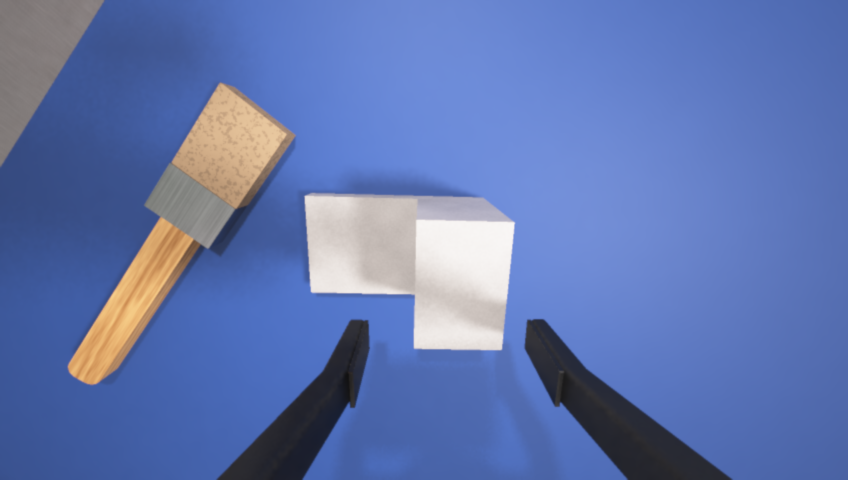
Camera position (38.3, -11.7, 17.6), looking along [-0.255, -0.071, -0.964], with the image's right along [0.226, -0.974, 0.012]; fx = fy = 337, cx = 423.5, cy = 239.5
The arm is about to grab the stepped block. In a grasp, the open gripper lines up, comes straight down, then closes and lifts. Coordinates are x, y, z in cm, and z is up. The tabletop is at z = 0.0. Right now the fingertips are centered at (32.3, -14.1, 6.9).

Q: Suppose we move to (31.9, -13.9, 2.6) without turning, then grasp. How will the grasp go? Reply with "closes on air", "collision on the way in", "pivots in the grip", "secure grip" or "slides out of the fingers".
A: secure grip
